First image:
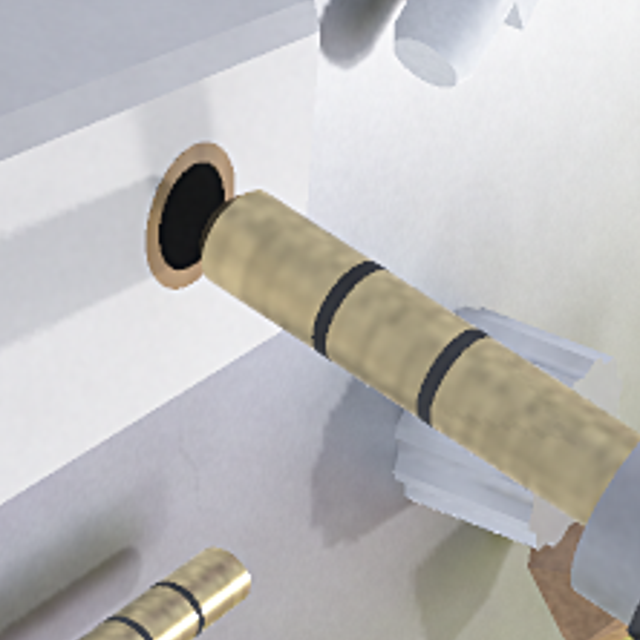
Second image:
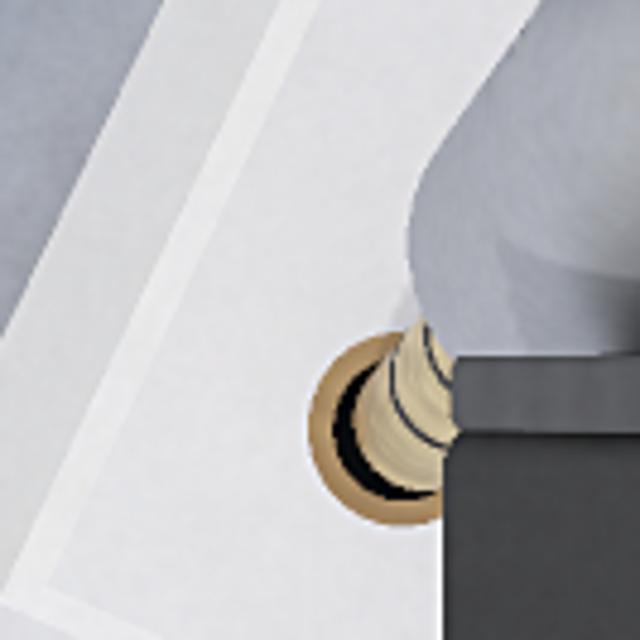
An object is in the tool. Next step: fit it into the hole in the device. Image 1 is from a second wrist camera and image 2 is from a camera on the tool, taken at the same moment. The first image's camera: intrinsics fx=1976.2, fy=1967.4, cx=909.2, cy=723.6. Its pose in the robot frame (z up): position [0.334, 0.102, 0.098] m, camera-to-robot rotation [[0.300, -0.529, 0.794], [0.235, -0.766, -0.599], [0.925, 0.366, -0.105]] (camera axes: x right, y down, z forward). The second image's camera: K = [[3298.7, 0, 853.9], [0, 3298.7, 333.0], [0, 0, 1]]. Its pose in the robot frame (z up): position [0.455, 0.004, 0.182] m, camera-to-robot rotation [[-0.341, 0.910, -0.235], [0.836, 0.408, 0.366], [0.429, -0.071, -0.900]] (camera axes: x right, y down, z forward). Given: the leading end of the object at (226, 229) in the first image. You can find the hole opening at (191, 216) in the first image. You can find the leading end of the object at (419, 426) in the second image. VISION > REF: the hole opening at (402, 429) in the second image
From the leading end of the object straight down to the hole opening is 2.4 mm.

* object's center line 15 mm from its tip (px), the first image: (430, 361)
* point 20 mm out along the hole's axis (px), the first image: (494, 331)
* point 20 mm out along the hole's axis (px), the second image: (552, 407)
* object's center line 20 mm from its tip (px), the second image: (520, 318)
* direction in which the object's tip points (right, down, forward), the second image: [-0.32, 0.24, 0.91]
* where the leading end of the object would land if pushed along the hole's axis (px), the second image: (403, 429)
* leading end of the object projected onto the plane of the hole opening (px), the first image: (191, 215)
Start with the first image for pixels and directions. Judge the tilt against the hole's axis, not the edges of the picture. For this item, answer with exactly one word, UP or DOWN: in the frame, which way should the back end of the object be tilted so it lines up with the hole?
UP
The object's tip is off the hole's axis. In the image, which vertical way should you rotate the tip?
Down
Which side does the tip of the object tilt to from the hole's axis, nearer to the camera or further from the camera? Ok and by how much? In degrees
1° further
